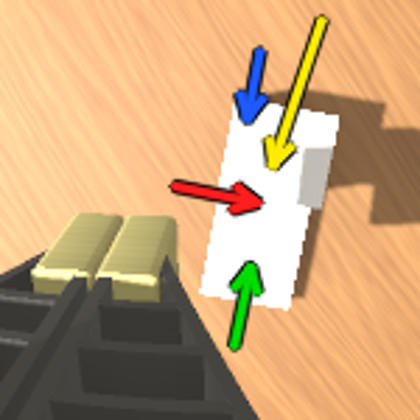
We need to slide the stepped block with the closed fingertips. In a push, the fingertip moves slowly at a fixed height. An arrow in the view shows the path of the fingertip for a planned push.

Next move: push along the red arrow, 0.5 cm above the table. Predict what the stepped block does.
It slides, and turns counterclockwise by about 25° (seen from above).
